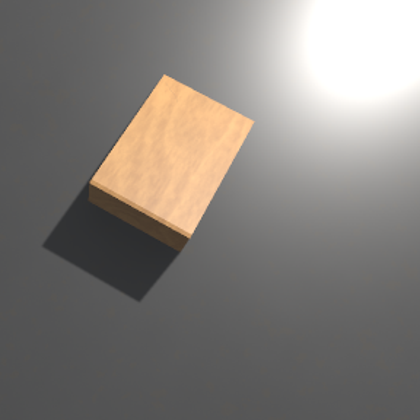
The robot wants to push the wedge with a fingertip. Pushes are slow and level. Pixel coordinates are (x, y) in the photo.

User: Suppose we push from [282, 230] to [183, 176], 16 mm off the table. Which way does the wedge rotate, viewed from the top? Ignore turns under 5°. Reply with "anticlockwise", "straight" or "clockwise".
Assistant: straight
